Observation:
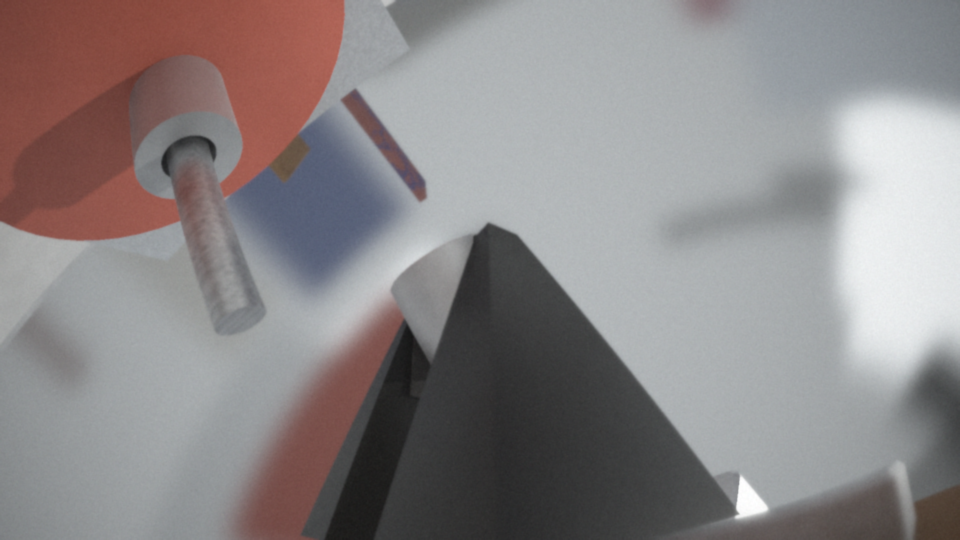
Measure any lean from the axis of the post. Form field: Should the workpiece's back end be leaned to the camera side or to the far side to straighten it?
The back end should be leaned 3° to the camera side.

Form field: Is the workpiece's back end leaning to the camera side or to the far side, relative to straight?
The back end leans 3° to the far side.

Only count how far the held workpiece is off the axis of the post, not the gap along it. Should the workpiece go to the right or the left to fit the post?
It should go to the left.

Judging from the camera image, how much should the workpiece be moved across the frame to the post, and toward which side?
38.8 mm toward the left

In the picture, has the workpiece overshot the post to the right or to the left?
It has overshot to the right.

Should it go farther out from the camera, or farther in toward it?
Farther in toward the camera, 19.8 mm.

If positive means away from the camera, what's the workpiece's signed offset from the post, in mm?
+19.8 mm

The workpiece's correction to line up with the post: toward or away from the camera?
Toward
